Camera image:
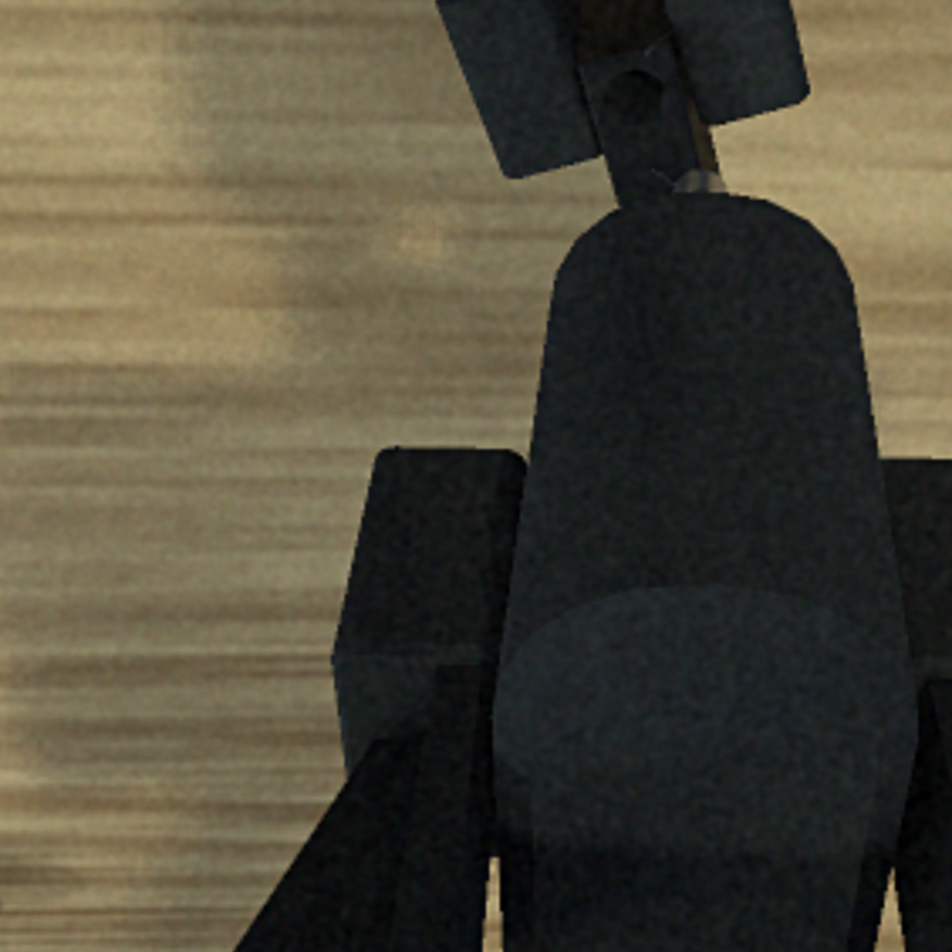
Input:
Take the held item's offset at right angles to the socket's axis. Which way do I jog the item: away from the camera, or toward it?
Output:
toward
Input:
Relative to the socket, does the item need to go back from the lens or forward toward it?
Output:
Forward toward the lens, 2.7 mm.
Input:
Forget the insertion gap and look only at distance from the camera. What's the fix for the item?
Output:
Move it toward the camera.
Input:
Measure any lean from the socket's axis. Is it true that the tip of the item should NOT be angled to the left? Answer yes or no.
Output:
no
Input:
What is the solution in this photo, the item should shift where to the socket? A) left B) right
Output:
A
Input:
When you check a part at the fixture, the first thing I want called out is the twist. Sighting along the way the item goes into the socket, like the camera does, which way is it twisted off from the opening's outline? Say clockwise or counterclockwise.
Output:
clockwise
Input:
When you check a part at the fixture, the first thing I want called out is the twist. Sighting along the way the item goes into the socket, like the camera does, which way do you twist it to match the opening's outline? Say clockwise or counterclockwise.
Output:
counterclockwise
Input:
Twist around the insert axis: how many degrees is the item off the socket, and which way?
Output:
15°, clockwise
